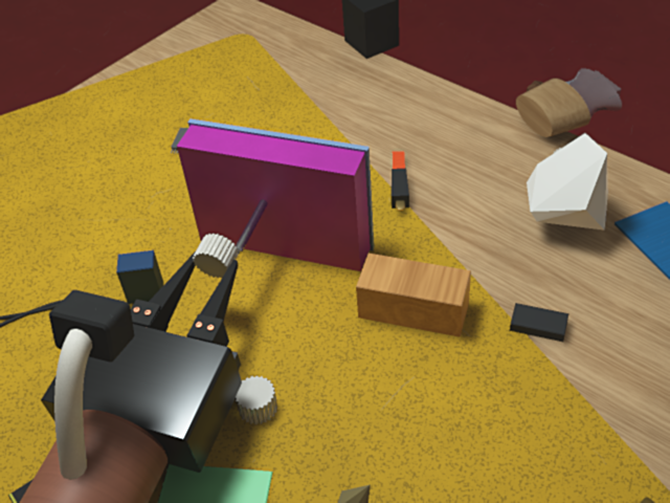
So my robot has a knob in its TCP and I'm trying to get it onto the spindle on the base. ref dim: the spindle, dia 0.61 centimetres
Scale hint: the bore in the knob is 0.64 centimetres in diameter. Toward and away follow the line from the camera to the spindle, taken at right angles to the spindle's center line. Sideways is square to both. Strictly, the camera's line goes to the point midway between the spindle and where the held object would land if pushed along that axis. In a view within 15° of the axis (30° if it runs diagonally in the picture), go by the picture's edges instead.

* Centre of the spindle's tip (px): [236, 252]
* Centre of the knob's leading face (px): [220, 246]
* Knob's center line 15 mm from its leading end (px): [211, 263]
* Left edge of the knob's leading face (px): [205, 238]
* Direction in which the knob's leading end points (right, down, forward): [0.32, -0.74, 0.59]
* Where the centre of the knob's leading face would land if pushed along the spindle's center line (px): [221, 245]
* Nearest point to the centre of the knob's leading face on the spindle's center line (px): [236, 253]
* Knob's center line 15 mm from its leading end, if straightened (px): [211, 262]
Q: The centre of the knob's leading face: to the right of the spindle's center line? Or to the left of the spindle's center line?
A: Left
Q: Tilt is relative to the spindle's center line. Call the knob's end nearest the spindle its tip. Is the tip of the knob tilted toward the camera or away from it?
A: toward
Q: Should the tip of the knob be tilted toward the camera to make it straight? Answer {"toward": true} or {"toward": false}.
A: {"toward": false}
